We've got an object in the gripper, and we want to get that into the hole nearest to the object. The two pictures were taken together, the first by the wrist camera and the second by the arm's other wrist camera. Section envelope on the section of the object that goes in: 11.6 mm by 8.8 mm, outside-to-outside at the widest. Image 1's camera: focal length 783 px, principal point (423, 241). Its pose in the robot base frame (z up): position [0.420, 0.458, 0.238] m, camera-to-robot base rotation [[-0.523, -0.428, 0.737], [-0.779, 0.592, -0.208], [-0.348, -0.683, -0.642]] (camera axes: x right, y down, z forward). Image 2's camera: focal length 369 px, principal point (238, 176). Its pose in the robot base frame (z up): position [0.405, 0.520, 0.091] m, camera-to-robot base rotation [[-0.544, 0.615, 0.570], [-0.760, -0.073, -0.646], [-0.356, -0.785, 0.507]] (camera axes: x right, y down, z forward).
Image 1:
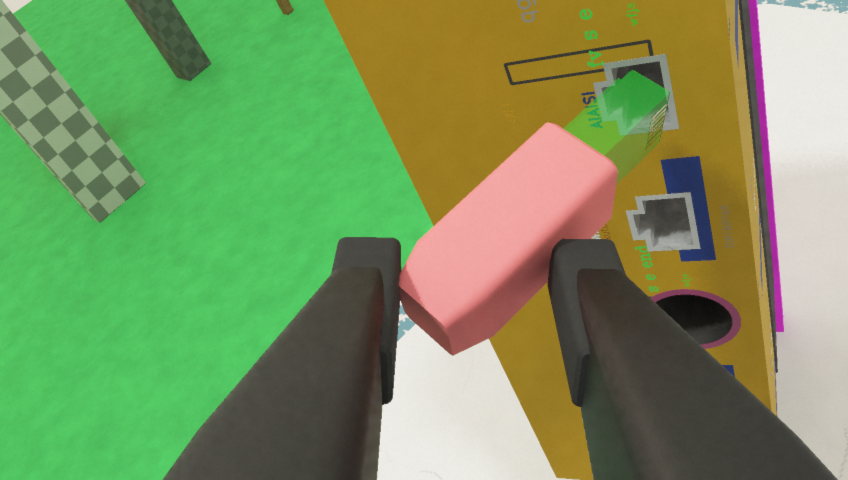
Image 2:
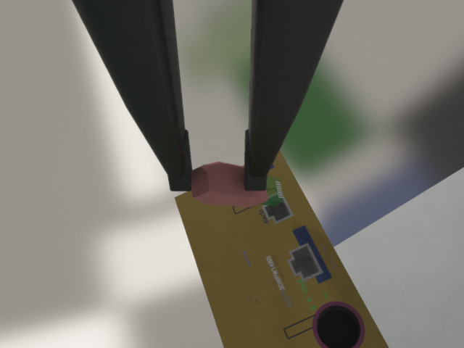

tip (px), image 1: (647, 106)
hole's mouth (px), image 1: (641, 96)
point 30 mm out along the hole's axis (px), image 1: (625, 233)
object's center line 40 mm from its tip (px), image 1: (459, 286)
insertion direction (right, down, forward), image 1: [0.25, -0.73, 0.64]
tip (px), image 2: (276, 192)
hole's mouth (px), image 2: (278, 207)
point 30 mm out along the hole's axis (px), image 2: (268, 178)
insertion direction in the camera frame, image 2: [0.22, 0.46, 0.86]
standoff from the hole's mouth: 8 mm
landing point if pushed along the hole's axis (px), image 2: (278, 198)
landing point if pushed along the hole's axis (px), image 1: (650, 75)
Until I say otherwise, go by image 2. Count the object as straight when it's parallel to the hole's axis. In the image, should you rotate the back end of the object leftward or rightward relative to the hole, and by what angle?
Rightward, 34°
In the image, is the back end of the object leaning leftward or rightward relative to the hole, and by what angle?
Leftward, 34°
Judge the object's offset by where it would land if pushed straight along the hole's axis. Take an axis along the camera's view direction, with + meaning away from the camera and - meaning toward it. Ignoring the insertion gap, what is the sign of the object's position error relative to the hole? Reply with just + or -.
+
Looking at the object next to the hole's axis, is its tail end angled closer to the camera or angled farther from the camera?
closer
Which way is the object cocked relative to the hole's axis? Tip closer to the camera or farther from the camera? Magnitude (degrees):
farther, 7 degrees
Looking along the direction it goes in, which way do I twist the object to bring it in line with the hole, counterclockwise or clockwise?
Twist it 20° counterclockwise.
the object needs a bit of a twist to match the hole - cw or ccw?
ccw
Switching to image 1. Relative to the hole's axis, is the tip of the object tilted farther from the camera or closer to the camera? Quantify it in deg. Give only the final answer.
closer, 12 degrees
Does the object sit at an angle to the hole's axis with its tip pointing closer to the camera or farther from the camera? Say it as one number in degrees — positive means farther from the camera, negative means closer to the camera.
-12
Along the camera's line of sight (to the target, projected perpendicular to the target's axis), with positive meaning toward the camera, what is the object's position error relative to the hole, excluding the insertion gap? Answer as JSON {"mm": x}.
{"mm": 4}
